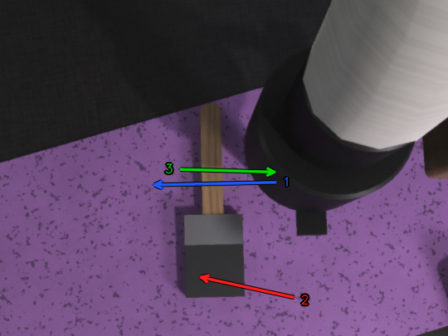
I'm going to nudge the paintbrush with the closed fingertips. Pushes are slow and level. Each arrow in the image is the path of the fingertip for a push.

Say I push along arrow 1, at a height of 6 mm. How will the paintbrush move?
It slides, and turns counterclockwise by about 45° (seen from above).
